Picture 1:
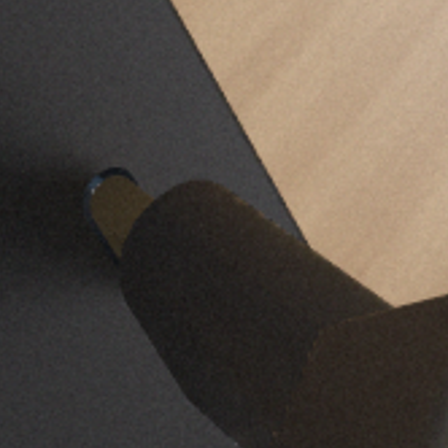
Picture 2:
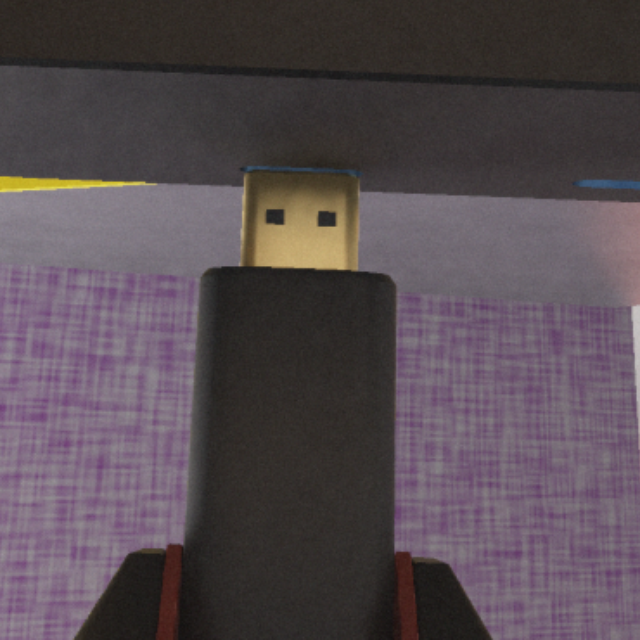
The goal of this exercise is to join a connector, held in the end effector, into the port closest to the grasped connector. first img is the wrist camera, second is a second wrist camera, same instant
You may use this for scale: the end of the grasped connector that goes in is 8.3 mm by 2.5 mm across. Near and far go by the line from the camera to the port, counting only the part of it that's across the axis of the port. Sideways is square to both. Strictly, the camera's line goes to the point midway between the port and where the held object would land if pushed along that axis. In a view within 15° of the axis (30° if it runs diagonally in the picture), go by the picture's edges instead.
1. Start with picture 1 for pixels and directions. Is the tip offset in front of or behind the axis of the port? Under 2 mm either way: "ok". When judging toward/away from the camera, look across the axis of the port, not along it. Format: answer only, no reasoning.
ok

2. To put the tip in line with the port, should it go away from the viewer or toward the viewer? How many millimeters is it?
0 mm
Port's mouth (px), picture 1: (132, 234)
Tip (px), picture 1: (132, 235)
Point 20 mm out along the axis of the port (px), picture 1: (358, 414)
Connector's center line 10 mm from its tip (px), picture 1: (237, 318)
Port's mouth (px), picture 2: (301, 171)
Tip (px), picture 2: (302, 173)
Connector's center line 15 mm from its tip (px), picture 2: (294, 394)
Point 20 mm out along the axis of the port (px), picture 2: (290, 470)
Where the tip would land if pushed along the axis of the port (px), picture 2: (302, 171)
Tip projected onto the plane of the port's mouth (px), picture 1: (131, 234)

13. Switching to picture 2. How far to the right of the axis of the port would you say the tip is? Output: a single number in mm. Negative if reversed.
0

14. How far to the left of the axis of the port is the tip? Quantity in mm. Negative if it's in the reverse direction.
0
